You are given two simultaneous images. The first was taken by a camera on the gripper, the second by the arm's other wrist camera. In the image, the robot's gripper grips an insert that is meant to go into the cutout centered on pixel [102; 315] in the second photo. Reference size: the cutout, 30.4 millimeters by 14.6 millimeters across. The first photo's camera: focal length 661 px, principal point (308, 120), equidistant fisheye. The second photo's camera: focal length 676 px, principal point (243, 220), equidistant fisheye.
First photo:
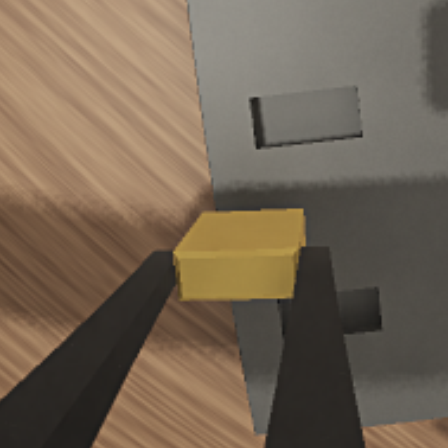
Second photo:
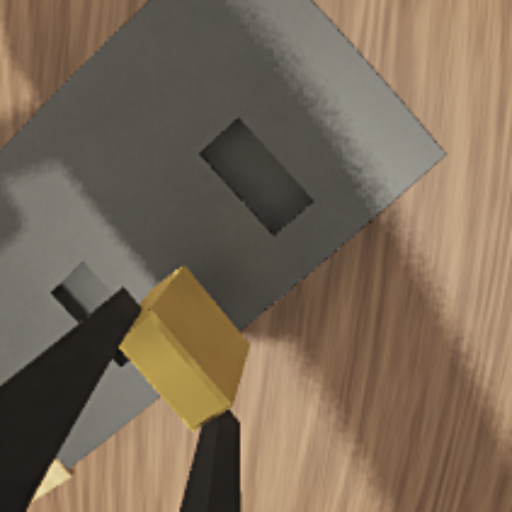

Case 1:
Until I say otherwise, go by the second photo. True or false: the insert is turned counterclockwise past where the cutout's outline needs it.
False
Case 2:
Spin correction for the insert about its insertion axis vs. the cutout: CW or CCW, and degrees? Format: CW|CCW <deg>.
CCW 4
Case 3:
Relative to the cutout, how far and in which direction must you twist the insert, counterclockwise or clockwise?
Twist it 4° counterclockwise.
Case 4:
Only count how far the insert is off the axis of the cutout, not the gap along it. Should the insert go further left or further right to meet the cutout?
left
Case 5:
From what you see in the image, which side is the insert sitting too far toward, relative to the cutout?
The right
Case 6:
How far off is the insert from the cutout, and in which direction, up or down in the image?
5.7 mm up
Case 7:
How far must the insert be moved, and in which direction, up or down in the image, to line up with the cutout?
5.7 mm down
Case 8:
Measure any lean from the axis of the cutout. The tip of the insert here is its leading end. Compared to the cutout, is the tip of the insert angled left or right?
Right.
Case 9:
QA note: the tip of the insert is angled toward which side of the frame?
Right
